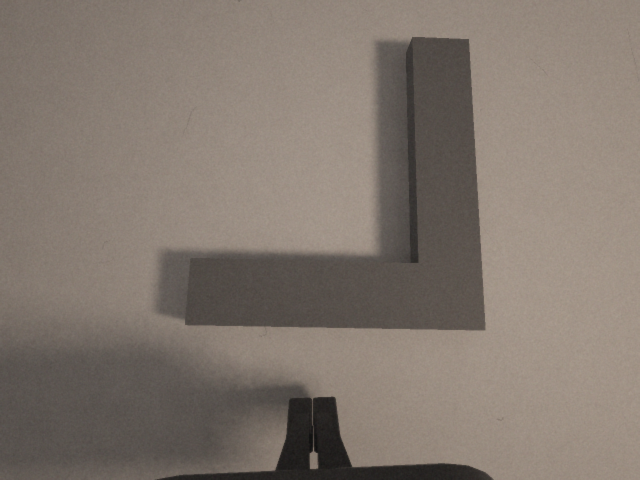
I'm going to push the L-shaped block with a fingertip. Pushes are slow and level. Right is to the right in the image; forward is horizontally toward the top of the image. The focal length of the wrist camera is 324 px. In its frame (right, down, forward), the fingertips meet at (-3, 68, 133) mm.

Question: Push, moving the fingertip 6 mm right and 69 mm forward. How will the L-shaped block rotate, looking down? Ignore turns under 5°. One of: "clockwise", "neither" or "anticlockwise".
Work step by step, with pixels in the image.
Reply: The push goes from (312, 405) to (327, 239).
In the image, it goes mostly up.
The center of mass is at (387, 223).
The push's line passes left of the center of mass.
Pushing up, left of the center of mass, turns it clockwise.
Answer: clockwise
